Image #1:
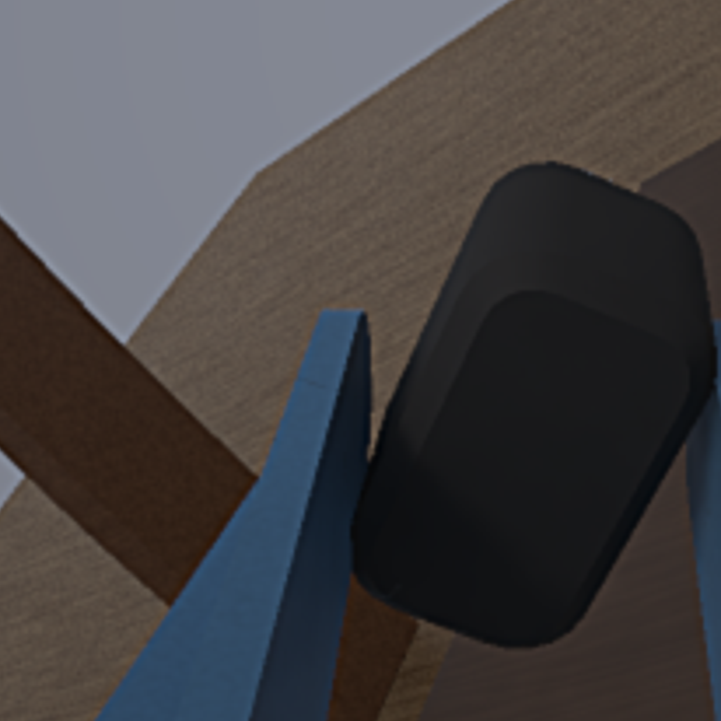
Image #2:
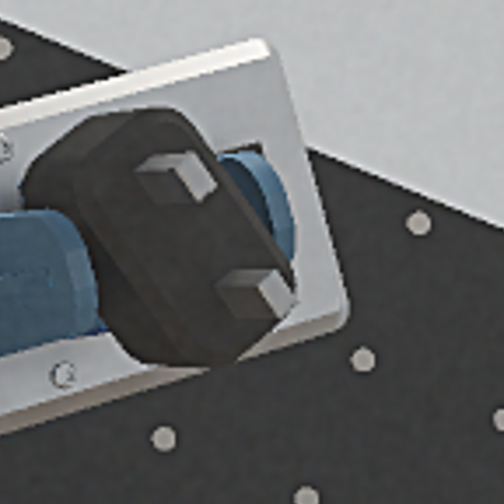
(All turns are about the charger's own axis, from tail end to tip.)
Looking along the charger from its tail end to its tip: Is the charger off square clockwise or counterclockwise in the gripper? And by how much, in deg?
clockwise, 22 degrees

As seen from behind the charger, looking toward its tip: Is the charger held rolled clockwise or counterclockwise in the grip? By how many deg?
clockwise, 22 degrees

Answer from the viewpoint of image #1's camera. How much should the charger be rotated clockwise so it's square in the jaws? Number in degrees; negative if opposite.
-22

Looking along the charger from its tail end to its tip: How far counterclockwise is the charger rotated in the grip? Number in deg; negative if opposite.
-22
